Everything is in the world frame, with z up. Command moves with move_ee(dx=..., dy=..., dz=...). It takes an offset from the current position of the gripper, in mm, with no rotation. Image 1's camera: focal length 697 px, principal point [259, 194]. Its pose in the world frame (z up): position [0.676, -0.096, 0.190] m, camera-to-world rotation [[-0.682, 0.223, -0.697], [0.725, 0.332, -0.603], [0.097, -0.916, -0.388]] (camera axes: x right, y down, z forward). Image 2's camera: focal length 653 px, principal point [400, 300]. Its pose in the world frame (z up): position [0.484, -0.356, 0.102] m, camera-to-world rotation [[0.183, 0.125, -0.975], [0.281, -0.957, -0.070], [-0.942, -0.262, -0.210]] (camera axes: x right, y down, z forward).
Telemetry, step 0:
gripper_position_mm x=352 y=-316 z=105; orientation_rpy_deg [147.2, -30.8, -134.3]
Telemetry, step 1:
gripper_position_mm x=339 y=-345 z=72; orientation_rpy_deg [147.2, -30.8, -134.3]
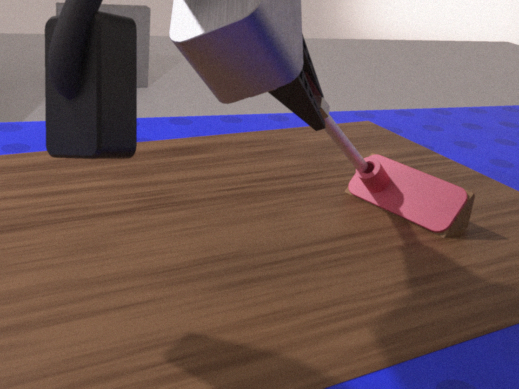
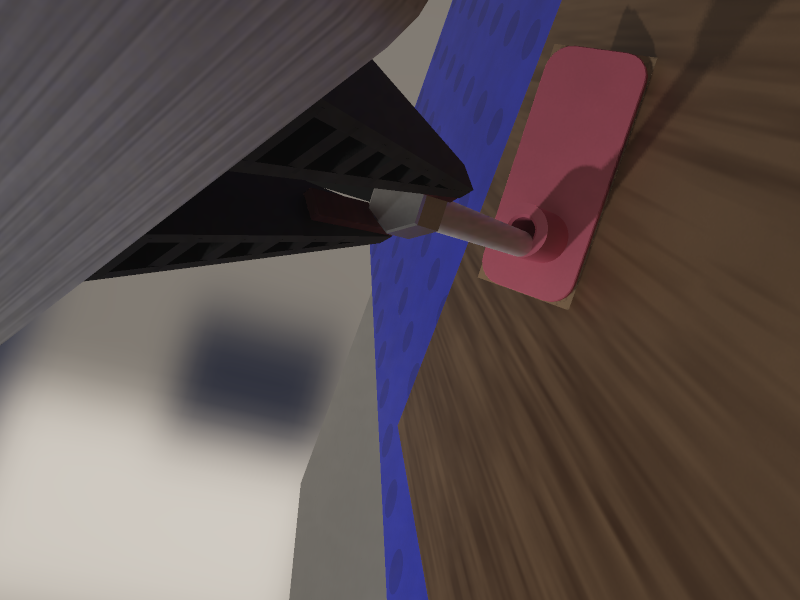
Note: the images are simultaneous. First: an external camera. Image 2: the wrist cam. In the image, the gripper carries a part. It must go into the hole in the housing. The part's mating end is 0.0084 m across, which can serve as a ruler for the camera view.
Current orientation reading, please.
[147.2, -30.8, -134.3]
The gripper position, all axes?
x=339 y=-345 z=72
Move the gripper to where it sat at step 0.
move_ee(dx=13, dy=29, dz=33)
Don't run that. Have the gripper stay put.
move_ee(dx=0, dy=0, dz=0)
